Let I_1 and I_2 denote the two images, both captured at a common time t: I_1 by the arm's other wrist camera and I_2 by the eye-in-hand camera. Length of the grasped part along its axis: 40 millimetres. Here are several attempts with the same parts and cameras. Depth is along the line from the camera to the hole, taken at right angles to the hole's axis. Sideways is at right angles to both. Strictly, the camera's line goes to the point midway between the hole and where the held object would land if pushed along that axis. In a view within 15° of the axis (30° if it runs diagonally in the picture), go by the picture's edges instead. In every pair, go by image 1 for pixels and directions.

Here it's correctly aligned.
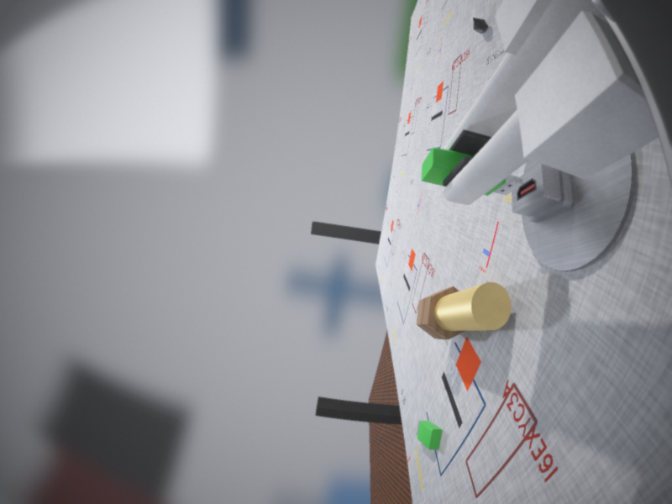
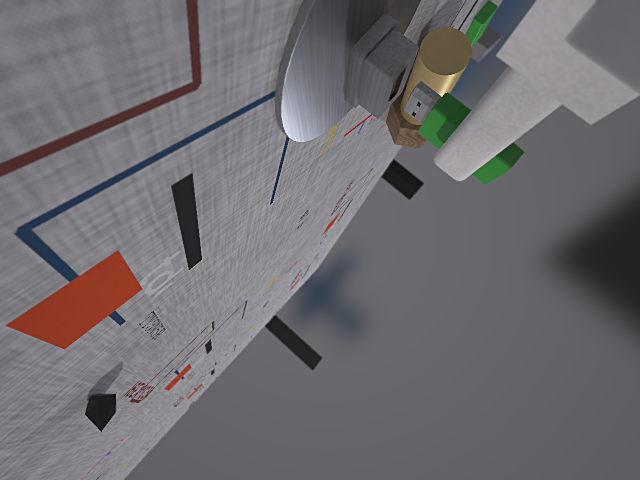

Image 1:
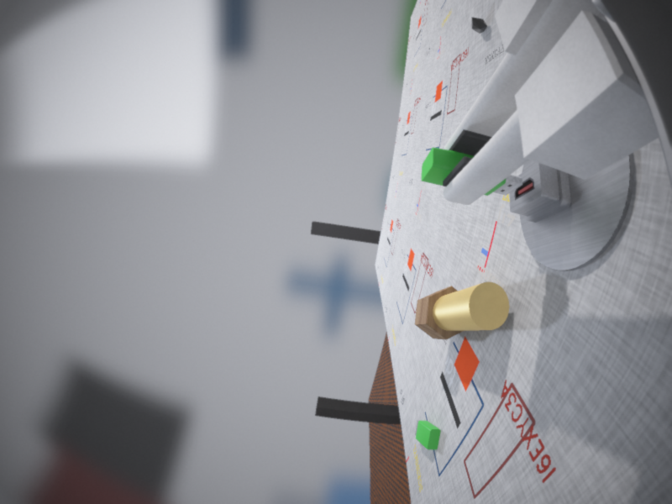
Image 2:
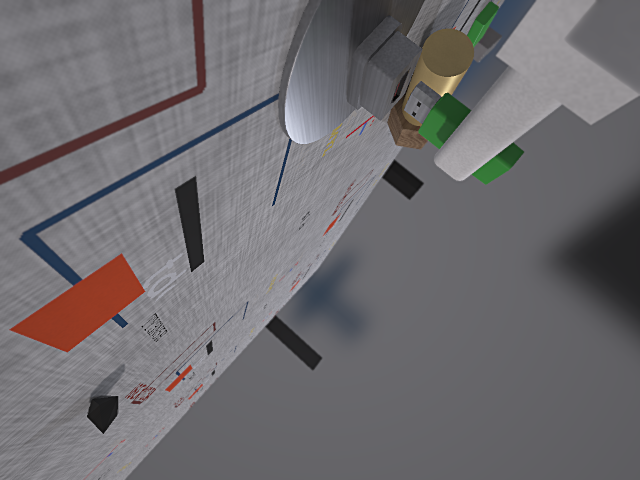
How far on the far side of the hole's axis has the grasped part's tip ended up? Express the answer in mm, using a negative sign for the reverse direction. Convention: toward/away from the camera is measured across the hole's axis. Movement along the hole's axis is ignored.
0
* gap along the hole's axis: 5 mm

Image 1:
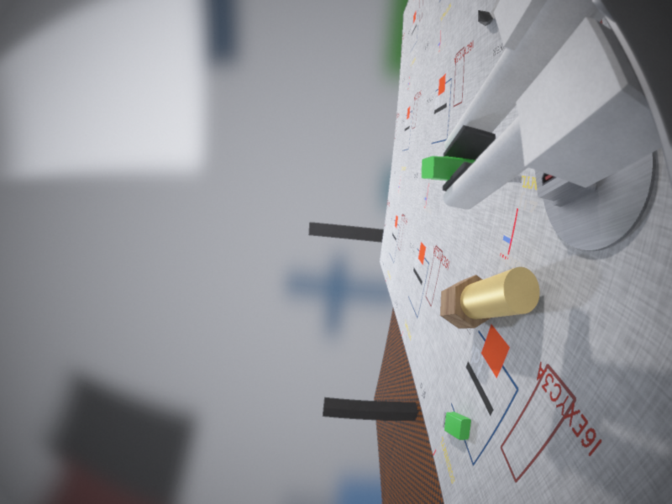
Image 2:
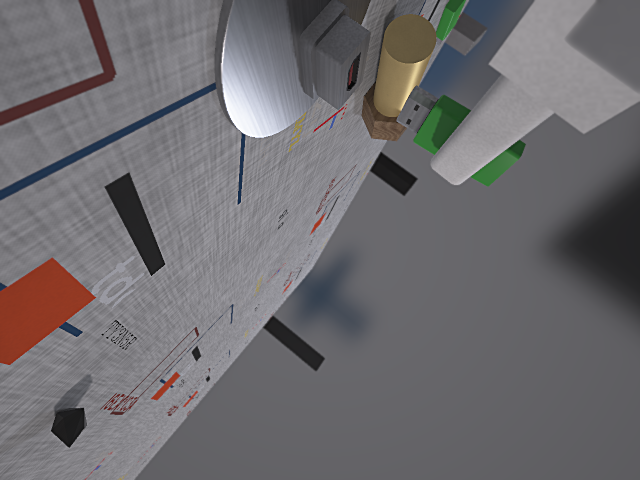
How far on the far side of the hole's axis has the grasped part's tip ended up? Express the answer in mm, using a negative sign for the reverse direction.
1
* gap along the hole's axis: 20 mm

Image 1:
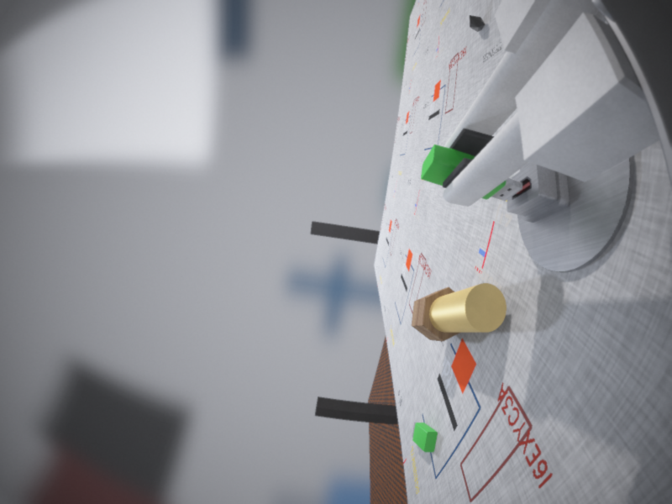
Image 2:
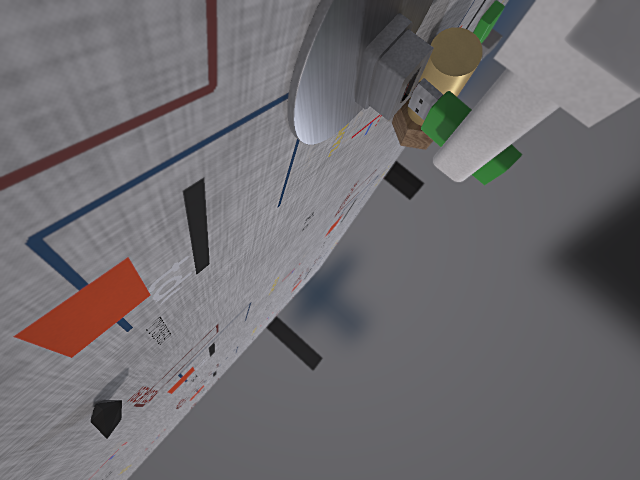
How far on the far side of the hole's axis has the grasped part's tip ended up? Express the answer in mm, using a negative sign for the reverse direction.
2
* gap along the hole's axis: 2 mm
